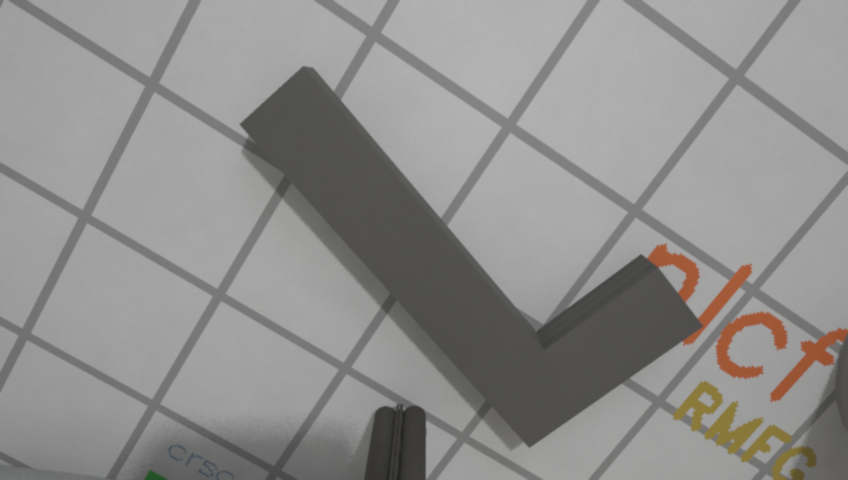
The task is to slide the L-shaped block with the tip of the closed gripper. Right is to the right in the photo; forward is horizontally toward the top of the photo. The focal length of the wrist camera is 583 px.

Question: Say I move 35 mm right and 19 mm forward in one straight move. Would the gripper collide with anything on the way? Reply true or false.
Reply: true

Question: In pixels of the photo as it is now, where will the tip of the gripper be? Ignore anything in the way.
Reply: [536, 354]

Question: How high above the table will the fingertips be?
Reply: 4 mm
